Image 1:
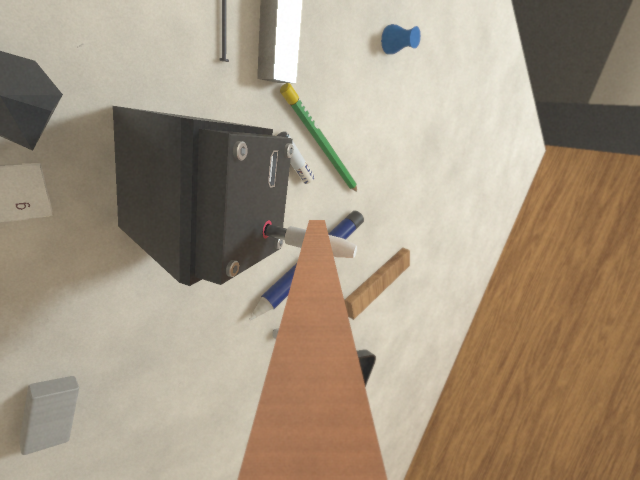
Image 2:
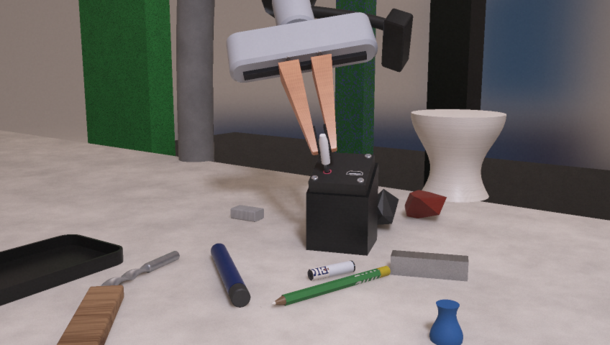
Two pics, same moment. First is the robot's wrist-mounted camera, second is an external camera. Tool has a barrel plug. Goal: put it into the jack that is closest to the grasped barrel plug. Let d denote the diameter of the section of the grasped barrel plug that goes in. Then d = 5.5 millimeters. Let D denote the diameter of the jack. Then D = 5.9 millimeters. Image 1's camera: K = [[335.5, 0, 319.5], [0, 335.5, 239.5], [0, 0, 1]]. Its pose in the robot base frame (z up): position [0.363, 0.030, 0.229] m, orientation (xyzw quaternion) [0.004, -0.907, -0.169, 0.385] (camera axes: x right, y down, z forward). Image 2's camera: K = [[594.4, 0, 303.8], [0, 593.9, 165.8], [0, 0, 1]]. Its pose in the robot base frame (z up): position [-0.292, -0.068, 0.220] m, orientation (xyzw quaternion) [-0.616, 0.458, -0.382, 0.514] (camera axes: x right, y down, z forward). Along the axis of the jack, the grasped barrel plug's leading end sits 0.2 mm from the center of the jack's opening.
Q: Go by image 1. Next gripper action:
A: It's lined up and straight, so slide it straight in.
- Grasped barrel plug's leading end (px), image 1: (267, 229)
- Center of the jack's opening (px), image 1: (267, 229)
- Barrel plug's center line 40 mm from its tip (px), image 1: (349, 250)
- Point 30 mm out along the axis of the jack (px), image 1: (327, 244)
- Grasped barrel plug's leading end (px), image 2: (327, 171)
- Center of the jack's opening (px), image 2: (327, 171)
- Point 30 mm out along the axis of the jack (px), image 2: (324, 146)
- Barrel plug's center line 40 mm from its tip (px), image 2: (322, 137)
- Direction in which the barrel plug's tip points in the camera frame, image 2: [0.12, 0.82, 0.56]
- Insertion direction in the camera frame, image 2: [0.12, 0.81, 0.57]
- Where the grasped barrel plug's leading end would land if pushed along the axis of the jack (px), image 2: (327, 171)
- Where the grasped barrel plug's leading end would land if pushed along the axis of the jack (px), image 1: (267, 229)
